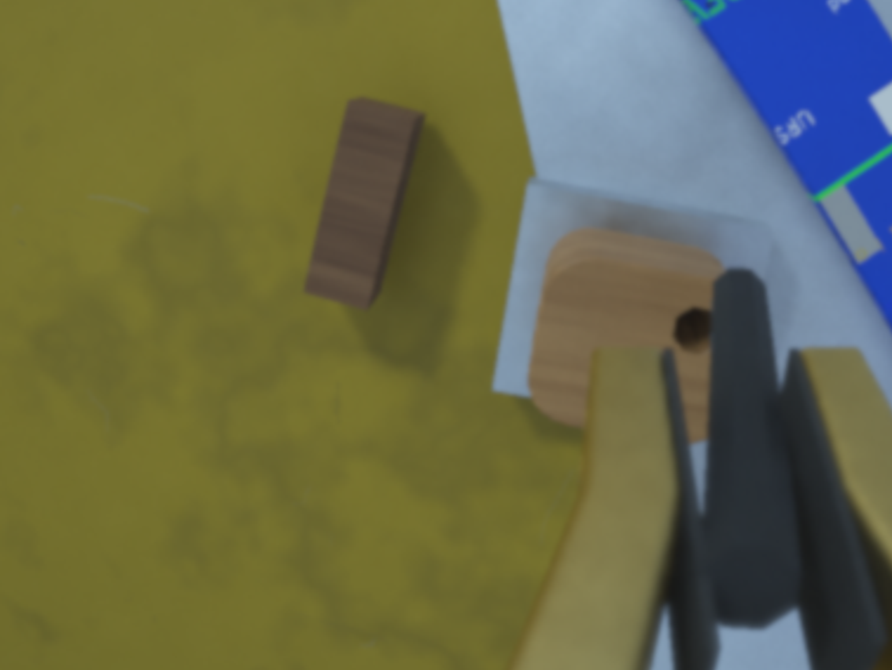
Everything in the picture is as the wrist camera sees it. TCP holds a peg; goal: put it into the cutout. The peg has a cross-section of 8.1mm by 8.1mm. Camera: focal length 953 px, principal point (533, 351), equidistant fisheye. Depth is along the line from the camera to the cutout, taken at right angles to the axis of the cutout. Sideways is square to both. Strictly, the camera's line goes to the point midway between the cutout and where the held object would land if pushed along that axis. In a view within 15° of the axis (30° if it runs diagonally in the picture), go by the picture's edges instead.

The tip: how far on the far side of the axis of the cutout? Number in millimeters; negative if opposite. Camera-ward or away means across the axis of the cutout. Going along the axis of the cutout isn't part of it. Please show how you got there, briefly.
Tip at (738, 293), cutout at (697, 331)
Gap along the axis ≈ 20.6 mm
Pushed straight in, it lands at (719, 263)
Its miss has a component of 49.0 px towards the camera
Scale that way ≈ 5.51 px/mm
Offset = 49.0 / 5.51 = 8.9 mm
Final answer: -8.9
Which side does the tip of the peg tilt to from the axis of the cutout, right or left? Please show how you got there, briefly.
Tip at (738, 293)
50 mm back along its center line: (745, 443)
If it were straight, that would be at (817, 414)
The difference has a component of 77.1 px left
At about 9.65 px/mm, that's 77.1 / 9.65 = 8.0 mm
Its back end leans asin(8.0 / 50) = 9° that way, so its tip points right
Final answer: Right
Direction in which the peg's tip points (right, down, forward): [0.18, -0.37, 0.91]
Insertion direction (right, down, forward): [0.04, -0.31, 0.95]
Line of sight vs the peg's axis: 18 degrees
